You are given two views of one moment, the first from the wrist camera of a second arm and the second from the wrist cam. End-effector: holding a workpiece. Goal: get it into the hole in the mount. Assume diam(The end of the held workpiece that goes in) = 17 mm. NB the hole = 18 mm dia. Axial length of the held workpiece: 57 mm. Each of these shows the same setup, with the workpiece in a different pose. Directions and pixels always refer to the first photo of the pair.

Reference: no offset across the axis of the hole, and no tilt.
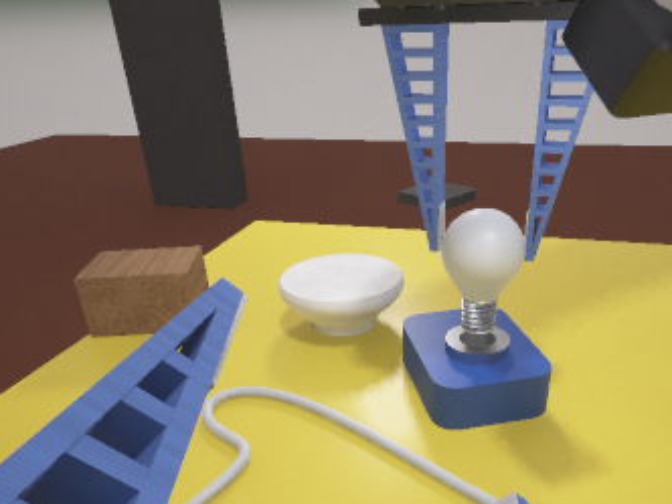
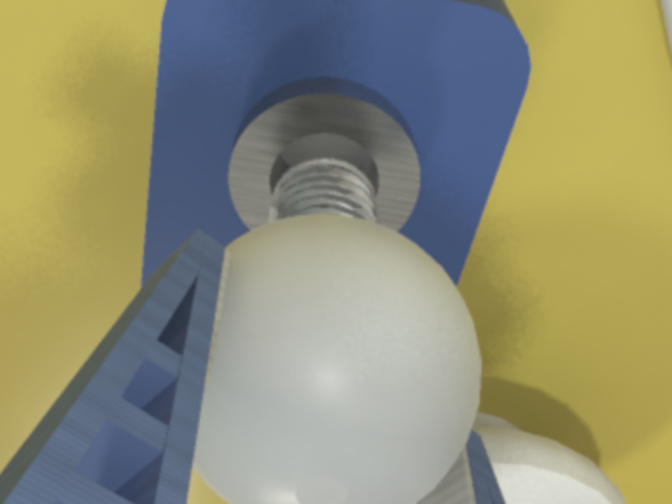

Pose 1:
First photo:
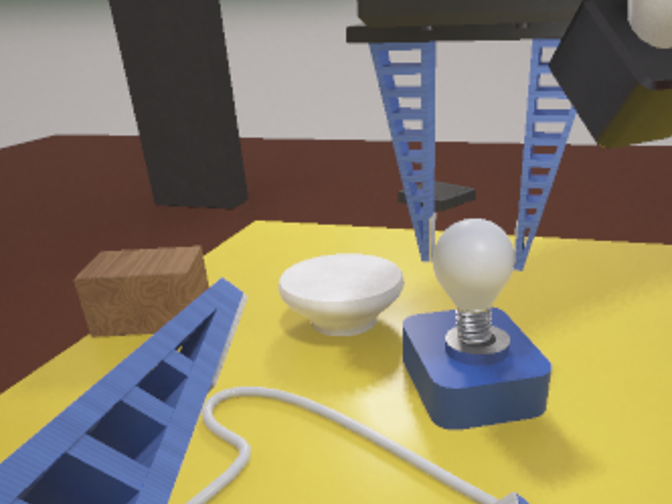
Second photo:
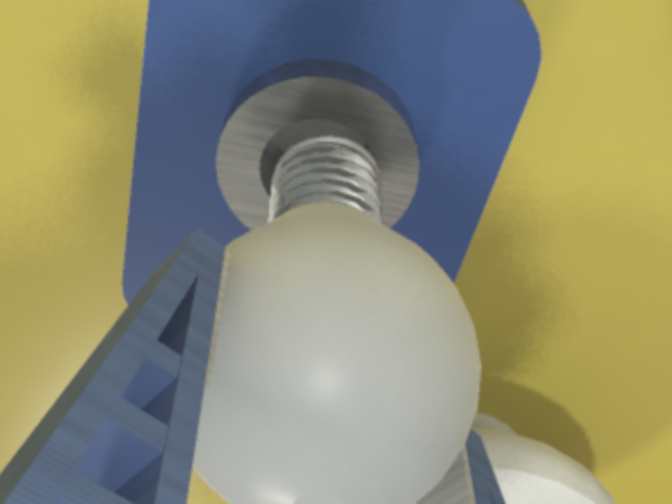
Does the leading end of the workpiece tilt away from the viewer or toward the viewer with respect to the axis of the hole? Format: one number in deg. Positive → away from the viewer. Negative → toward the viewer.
-3.8
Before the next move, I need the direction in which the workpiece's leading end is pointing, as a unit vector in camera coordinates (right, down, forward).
[0.08, 0.90, 0.44]

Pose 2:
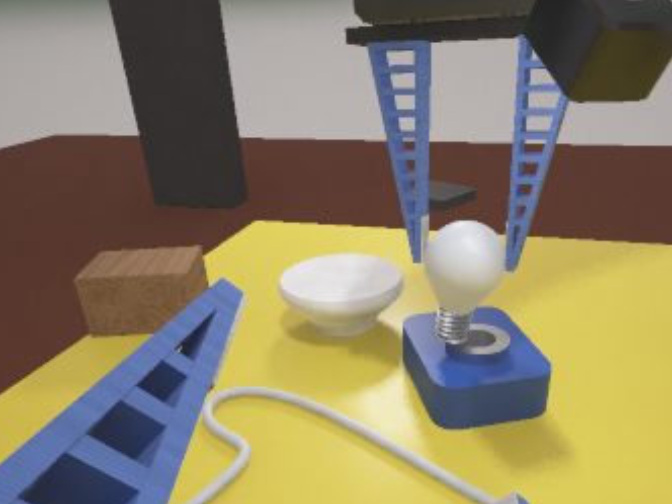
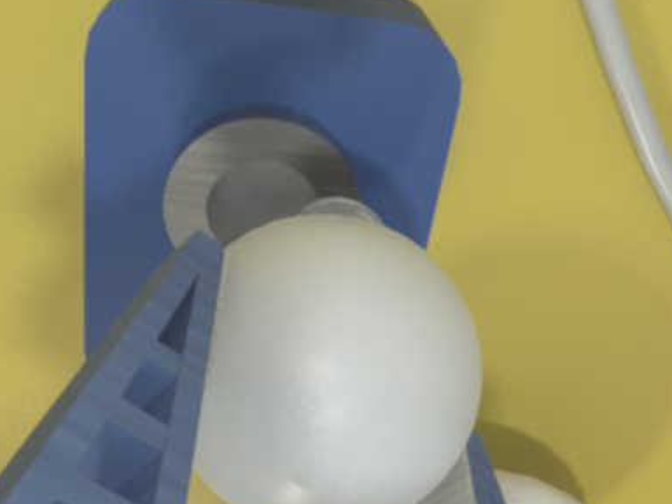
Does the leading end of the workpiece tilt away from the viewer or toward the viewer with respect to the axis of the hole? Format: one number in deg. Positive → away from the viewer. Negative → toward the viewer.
+1.4
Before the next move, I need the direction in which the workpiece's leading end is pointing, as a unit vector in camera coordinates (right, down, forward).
[-0.10, 0.84, 0.54]

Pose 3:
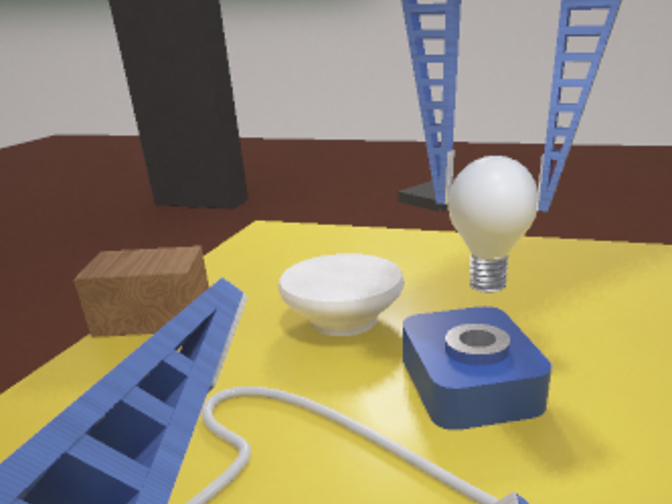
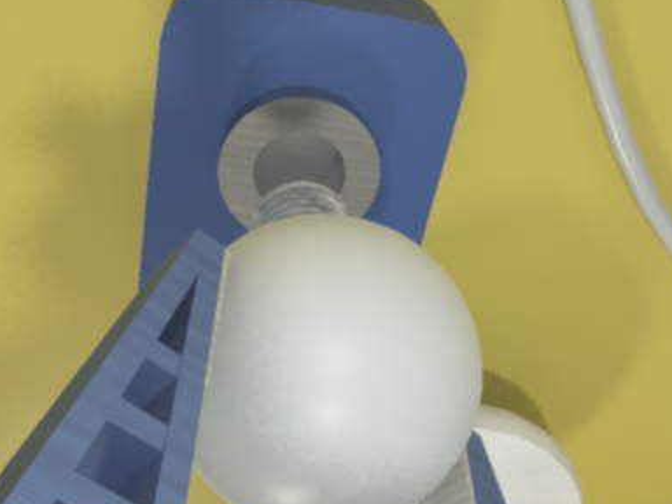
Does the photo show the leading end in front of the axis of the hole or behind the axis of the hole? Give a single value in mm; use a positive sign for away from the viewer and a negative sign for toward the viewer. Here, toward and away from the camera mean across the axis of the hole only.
-4
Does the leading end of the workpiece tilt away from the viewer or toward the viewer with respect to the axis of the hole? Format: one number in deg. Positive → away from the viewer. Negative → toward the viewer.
+3.0
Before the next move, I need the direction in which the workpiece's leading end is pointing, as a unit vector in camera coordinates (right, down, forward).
[0.05, 0.84, 0.55]
